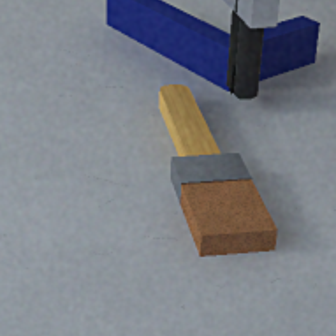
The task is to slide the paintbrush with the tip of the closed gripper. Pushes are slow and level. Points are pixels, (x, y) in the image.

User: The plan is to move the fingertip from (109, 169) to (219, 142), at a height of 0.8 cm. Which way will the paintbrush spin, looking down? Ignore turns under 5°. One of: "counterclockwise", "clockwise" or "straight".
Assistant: clockwise
